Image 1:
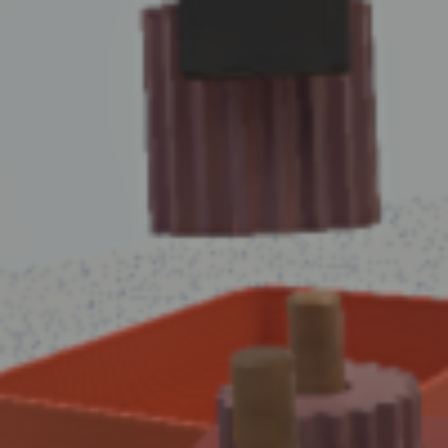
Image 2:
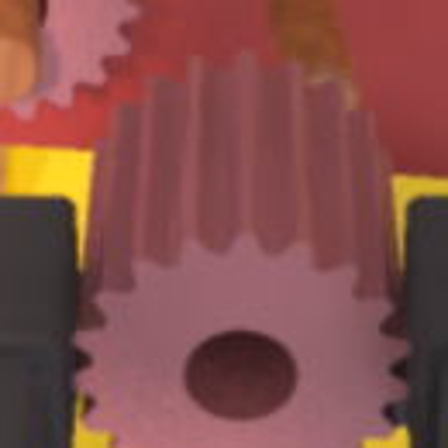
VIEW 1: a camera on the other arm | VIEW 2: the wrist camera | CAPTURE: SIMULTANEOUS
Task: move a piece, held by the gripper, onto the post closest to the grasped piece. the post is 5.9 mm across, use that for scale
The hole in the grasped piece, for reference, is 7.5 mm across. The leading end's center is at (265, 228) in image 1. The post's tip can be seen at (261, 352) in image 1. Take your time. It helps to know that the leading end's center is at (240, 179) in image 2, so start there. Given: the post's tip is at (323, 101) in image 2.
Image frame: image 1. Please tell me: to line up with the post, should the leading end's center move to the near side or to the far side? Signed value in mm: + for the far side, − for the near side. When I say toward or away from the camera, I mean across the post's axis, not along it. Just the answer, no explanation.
-7.5
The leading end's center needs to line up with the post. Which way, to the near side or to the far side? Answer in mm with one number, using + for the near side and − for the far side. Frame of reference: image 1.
7.5
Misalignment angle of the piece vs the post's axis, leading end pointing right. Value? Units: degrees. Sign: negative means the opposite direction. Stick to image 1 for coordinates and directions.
-1
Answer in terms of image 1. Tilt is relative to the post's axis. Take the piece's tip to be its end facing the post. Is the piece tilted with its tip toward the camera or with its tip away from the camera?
It's tilted 6° with its tip toward the camera.
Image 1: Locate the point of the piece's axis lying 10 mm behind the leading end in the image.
(261, 125)
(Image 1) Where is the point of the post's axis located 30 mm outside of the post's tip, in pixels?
(245, 28)
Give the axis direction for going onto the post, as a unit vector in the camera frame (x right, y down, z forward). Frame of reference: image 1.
[0.05, 1.00, 0.06]
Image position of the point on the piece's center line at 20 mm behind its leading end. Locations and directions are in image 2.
(240, 359)
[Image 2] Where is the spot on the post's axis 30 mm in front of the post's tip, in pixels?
(383, 352)
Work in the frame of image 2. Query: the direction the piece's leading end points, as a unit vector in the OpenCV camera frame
[0.00, -0.39, 0.92]
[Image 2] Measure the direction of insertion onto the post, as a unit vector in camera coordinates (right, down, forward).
[-0.10, -0.39, 0.91]
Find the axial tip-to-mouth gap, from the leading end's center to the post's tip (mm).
10.3 mm
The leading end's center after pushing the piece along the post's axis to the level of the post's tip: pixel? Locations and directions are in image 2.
(227, 102)
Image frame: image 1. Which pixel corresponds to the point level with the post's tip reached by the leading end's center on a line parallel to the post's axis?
(270, 333)
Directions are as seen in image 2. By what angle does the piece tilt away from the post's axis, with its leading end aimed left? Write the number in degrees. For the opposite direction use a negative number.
-5
